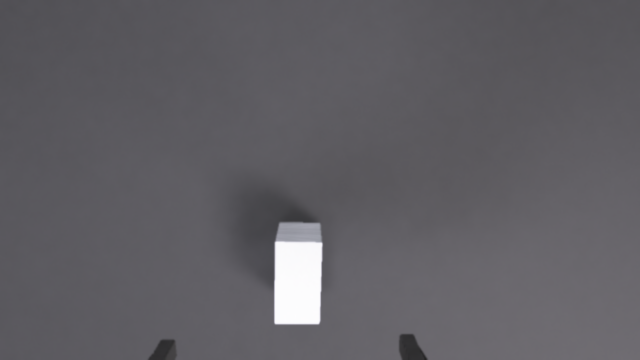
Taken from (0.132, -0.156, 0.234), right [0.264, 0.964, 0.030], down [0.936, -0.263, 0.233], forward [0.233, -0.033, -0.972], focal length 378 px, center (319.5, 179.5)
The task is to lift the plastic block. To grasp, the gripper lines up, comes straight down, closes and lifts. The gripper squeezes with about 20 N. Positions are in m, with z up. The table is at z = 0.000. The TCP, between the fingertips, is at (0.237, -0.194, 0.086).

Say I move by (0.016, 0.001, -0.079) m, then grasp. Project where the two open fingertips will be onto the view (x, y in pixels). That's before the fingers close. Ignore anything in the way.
(227, 287) and (377, 284)

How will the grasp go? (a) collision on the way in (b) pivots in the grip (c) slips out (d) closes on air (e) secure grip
e

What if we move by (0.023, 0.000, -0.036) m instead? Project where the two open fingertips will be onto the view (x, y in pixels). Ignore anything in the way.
(213, 339) and (392, 335)

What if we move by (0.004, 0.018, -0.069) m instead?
(244, 272) and (402, 269)

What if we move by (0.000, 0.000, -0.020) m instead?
(190, 321) and (389, 316)

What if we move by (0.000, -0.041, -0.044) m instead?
(134, 313) and (310, 309)
